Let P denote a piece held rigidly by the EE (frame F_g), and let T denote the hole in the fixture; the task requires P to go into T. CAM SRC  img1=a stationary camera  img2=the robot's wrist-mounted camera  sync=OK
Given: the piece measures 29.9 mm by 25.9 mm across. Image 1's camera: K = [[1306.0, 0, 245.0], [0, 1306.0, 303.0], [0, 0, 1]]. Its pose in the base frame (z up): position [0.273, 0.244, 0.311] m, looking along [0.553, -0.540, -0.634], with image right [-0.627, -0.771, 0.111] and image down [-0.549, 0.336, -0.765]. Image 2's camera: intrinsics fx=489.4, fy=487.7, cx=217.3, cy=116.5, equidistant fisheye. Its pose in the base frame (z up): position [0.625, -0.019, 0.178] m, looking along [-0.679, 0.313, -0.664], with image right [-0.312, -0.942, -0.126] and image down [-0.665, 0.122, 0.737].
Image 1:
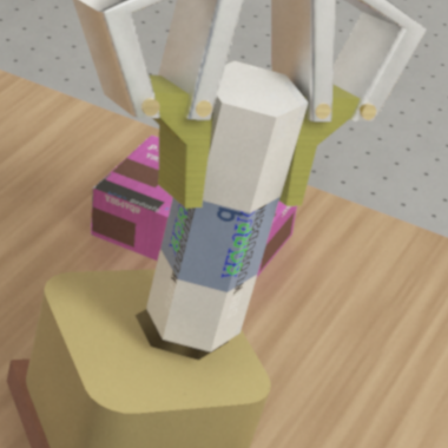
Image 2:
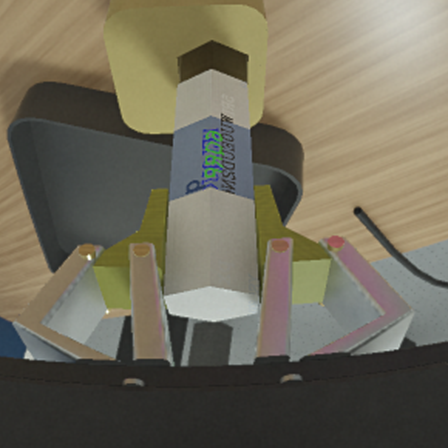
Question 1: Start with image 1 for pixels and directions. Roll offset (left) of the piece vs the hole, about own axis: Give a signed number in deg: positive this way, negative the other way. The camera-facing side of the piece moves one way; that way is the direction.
-1

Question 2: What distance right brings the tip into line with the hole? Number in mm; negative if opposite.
-2.7

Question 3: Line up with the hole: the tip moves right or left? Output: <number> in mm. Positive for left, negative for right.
2.7

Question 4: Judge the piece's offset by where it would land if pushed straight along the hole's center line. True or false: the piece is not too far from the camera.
True

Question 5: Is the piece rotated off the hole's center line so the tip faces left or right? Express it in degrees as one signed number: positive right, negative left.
1

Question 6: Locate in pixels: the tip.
[193, 320]

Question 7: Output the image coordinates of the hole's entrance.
[181, 328]

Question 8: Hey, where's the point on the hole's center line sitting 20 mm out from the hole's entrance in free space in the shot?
[196, 278]

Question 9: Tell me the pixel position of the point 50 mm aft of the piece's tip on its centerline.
[229, 185]

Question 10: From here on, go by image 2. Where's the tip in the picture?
[213, 97]

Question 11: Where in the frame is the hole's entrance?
[213, 71]

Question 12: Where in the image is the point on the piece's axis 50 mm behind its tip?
[212, 210]

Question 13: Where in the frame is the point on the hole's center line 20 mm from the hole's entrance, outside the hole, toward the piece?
[214, 108]

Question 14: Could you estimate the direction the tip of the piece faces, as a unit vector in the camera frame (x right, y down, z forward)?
[0.00, -0.74, 0.67]

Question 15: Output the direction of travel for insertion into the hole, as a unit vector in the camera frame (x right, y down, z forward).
[-0.02, -0.74, 0.67]

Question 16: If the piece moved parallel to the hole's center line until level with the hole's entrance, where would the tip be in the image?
[212, 82]

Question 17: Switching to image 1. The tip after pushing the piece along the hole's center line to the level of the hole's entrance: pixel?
[187, 341]
